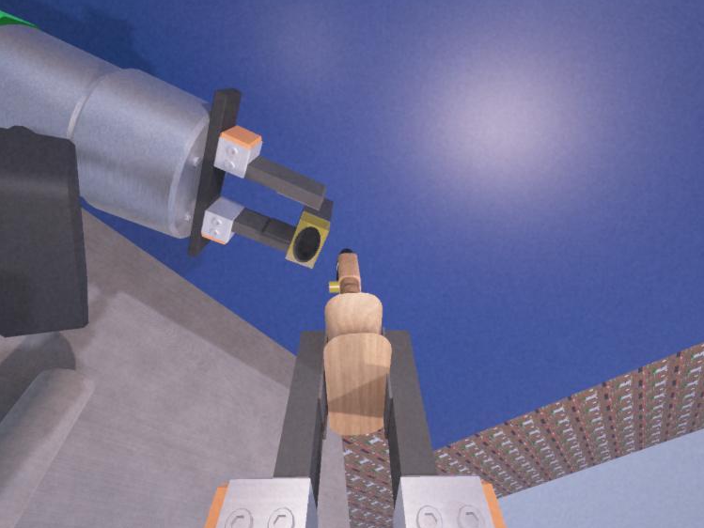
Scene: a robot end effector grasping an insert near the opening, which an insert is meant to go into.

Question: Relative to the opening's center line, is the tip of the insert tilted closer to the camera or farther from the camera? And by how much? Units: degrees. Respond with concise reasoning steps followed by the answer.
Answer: If it were straight, the insert would be seen about 34° from end-on
It's seen about 31° from end-on
Its back end leans 34 - 31 = 3° closer to the camera, so its tip points farther from the camera
Final answer: farther, 3°

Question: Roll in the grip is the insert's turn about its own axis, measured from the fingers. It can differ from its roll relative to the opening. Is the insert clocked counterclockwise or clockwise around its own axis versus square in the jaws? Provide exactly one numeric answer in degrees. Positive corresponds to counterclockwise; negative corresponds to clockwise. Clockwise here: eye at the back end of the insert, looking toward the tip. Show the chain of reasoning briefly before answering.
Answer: Across its tip, its midline runs from [336, 266] to [357, 266]
Square in the fingers, that would run from [336, 266] to [357, 266]
So it's rolled about 0°
Final answer: 0

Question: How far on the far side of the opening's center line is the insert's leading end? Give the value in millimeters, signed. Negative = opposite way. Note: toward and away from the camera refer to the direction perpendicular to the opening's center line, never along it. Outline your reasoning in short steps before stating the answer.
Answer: Tip at [347, 266], opening at [306, 245]
Gap along the axis ≈ 26.7 mm
Pushed straight in, it lands at [347, 240]
Its miss has a component of 11.0 px closer to the camera
Scale that way ≈ 1.51 px/mm
Offset = 11.0 / 1.51 = 7.3 mm
Final answer: -7.3

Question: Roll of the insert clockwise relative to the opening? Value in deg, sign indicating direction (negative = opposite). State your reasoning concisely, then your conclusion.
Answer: Across its tip, its midline runs from [336, 266] to [357, 266]
Matched to the opening, that would run from [337, 263] to [356, 269]
So it's rolled about 24° counterclockwise
Final answer: -24

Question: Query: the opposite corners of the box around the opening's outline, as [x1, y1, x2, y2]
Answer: [294, 228, 318, 261]

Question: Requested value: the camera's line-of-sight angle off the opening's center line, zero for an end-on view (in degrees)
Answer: 31°

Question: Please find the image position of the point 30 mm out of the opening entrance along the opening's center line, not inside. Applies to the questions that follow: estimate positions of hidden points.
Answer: [298, 275]
